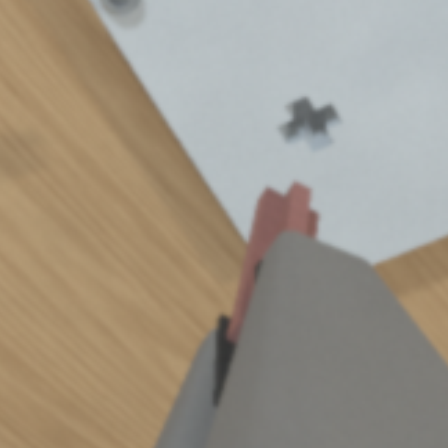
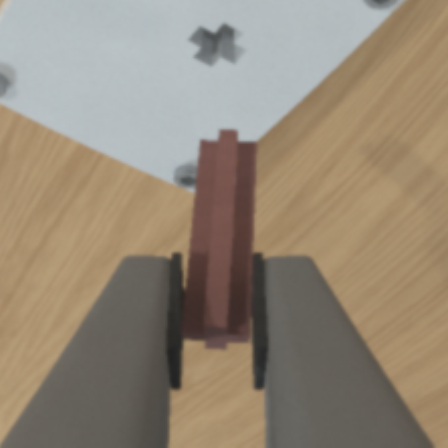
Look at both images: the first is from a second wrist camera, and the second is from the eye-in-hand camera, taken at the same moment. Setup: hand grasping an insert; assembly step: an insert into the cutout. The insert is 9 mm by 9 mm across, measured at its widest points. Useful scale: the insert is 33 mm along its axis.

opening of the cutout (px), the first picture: (309, 124)
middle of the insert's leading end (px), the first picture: (288, 206)
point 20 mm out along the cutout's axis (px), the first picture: (307, 192)
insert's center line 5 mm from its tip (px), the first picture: (285, 224)
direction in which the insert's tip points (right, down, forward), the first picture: [0.07, -0.36, 0.93]
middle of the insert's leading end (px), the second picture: (228, 146)
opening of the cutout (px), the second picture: (217, 45)
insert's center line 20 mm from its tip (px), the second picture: (221, 255)
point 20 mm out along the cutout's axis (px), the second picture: (213, 128)
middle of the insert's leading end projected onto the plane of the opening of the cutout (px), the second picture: (230, 53)
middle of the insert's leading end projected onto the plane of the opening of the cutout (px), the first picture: (292, 130)

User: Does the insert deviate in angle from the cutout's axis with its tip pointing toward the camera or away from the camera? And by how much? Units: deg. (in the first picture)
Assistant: 4 deg away

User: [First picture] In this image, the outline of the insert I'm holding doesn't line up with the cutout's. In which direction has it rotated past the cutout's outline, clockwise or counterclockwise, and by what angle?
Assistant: Counterclockwise, 34°.

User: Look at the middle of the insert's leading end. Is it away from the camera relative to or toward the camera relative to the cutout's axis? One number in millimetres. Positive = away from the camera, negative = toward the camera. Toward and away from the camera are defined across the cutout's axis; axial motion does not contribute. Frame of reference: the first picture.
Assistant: 1
